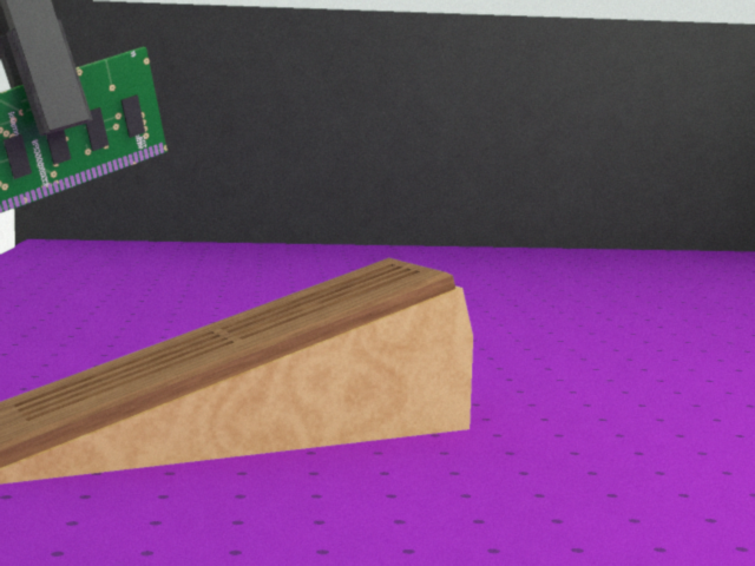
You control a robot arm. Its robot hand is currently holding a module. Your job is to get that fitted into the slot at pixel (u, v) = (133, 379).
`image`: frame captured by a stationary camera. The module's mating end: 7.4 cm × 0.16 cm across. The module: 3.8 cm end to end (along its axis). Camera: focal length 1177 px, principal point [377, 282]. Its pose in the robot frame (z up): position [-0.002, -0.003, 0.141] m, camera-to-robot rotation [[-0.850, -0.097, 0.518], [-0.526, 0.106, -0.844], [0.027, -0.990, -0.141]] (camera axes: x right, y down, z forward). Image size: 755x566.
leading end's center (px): [70, 187]
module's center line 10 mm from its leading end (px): [63, 159]
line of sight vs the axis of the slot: 73 deg
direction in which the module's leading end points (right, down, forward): [0.10, 0.87, 0.49]
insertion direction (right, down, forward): [0.23, 0.94, 0.27]
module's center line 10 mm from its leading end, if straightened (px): [61, 158]
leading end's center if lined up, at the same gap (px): [73, 187]
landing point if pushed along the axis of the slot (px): [129, 377]
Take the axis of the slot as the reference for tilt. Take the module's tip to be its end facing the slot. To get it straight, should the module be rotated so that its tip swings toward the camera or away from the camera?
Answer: Toward the camera
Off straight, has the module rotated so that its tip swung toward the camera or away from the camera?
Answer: Away from the camera
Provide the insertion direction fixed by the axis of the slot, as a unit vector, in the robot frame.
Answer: [-0.15, -0.25, -0.96]
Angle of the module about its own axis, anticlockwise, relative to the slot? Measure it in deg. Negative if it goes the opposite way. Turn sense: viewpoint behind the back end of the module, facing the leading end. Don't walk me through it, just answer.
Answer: 8
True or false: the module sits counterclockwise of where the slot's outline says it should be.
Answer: True.
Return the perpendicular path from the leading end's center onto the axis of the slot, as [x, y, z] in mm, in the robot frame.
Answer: [-3.2, 1.6, 0.1]
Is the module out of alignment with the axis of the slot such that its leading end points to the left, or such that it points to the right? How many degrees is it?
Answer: 3 deg left
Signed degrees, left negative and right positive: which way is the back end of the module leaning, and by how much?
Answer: +3°
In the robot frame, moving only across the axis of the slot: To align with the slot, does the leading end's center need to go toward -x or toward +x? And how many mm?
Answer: 3 mm -x
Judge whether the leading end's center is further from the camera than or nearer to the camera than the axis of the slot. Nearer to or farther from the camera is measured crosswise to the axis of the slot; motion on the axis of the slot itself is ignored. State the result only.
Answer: further
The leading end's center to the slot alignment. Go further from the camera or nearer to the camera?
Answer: nearer
